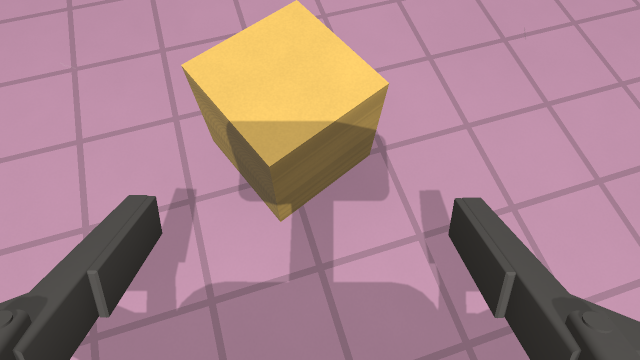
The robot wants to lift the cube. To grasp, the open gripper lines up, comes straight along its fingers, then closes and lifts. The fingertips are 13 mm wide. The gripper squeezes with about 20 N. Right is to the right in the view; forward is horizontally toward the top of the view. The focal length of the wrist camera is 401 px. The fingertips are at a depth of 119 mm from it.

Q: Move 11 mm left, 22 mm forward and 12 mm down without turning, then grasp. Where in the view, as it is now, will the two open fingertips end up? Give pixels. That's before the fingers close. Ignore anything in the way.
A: (151, 166) and (400, 168)

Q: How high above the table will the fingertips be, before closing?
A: 24 mm

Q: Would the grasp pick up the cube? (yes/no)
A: no

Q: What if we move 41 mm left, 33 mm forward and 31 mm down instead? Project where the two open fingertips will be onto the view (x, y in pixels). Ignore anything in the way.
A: (98, 163) and (314, 165)

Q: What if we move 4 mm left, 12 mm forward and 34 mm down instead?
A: (186, 215) and (409, 217)

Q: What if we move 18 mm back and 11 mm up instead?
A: (132, 265) and (474, 266)

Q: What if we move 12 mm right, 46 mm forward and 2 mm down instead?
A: (218, 93) and (463, 96)

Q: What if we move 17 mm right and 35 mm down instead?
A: (236, 247) and (465, 248)

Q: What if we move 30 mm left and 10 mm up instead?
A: (34, 201) and (351, 203)

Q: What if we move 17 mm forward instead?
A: (169, 162) and (443, 164)
